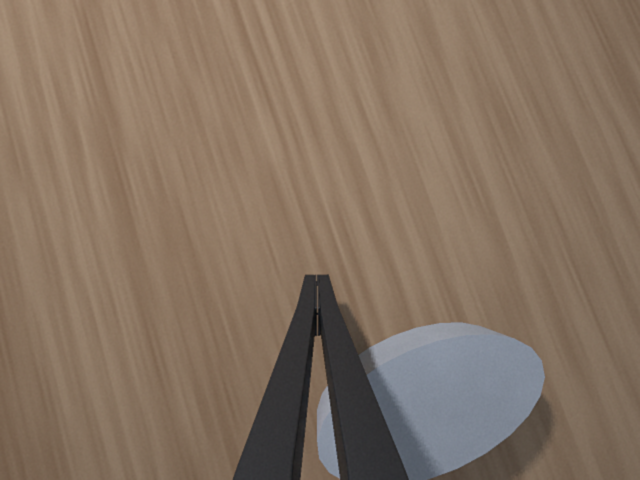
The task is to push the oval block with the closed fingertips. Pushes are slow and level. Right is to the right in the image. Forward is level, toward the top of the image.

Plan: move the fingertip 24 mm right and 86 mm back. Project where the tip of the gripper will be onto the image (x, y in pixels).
(370, 479)

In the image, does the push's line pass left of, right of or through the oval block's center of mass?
Left of it

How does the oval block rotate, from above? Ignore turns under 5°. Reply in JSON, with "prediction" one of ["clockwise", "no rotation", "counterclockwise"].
{"prediction": "counterclockwise"}

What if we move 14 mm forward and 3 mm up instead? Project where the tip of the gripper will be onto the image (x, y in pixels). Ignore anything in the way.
(317, 257)

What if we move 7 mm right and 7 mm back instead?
(331, 302)
